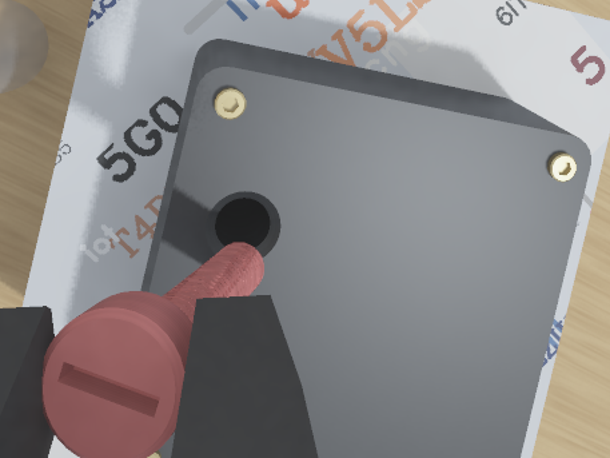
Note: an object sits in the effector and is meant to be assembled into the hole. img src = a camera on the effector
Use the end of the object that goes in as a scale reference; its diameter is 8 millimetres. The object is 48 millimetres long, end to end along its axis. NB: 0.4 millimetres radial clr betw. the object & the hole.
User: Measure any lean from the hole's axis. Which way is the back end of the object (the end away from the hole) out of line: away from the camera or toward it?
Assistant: Toward it

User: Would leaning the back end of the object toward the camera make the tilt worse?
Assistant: Yes

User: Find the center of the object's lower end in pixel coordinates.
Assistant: (240, 267)

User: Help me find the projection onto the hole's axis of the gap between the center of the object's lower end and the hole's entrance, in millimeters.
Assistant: 3 mm

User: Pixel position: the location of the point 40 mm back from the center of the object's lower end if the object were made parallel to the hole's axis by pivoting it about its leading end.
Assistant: (261, 412)

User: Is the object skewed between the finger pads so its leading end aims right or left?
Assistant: right

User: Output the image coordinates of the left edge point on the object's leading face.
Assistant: (216, 271)

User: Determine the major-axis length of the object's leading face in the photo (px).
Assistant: 51 px

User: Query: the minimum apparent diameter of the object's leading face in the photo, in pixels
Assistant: 48 px

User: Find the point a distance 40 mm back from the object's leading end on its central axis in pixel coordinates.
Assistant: (141, 359)

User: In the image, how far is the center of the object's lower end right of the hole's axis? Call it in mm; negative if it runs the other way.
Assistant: -1

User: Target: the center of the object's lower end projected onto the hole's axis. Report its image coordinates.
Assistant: (244, 235)

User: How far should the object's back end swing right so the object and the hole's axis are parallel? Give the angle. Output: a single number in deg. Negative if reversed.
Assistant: +17

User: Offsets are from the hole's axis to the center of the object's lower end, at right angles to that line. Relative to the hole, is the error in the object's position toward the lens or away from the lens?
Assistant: Away from the lens

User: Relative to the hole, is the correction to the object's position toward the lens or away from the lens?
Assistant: Toward the lens

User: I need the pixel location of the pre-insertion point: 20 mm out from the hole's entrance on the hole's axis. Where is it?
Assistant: (252, 280)

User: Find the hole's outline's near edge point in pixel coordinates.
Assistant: (239, 201)

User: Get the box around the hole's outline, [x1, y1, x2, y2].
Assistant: [215, 201, 270, 255]

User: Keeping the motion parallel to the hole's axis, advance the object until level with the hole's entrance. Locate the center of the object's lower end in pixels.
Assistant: (239, 259)
